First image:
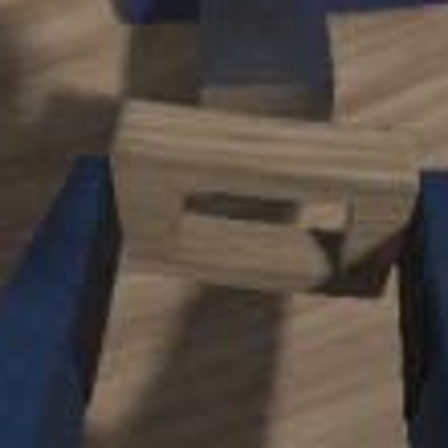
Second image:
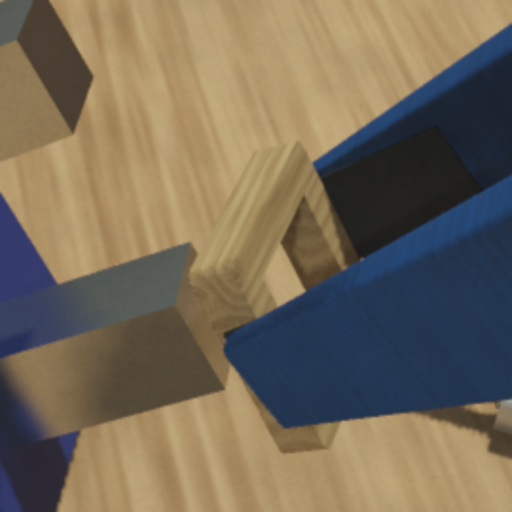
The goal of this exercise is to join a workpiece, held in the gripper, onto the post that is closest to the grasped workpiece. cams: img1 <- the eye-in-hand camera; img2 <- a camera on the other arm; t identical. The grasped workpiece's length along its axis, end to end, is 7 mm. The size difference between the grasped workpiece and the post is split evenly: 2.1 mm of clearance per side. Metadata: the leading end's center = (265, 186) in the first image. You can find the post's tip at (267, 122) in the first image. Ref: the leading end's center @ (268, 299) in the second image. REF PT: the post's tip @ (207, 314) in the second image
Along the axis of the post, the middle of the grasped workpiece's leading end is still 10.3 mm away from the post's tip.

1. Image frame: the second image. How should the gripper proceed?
Tilt the workpiece's rear end 6° up in the image and 8° away from the camera, pivoting on its leading end. Twist it 2° counterclockwise, as seen from its rear end. Then push it straight on.
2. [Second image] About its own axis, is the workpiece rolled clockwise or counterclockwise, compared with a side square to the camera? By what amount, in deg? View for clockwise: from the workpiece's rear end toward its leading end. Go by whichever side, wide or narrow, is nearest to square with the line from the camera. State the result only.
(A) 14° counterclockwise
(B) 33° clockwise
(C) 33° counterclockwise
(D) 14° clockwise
C
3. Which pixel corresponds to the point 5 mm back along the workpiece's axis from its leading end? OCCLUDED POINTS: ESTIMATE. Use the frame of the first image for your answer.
(260, 219)
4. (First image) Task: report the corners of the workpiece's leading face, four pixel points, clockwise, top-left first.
(122, 95), (423, 127), (384, 254), (138, 225)
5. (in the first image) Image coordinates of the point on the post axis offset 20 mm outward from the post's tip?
(277, 251)
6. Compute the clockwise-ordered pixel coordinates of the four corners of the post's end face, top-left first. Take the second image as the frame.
(190, 241), (238, 323), (225, 389), (175, 305)
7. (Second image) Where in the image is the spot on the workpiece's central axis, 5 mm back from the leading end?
(298, 294)
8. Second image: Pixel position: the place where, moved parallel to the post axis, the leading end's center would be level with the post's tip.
(207, 317)
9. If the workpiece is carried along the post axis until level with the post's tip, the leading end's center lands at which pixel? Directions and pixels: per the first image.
(261, 122)
